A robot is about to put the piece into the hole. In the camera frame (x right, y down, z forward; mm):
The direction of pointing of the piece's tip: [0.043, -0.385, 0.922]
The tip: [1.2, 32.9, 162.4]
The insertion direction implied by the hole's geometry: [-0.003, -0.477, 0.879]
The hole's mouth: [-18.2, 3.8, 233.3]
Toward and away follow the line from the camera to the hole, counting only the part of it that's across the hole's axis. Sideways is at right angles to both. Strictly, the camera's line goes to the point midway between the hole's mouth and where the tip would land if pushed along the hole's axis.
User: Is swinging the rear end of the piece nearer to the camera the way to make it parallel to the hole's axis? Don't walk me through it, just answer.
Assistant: No
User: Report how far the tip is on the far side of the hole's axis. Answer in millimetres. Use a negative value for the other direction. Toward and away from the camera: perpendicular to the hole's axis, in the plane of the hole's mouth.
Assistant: -10
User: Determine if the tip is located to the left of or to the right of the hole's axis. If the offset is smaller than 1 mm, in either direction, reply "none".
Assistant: Right
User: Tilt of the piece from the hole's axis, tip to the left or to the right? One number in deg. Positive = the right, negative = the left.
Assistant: 3
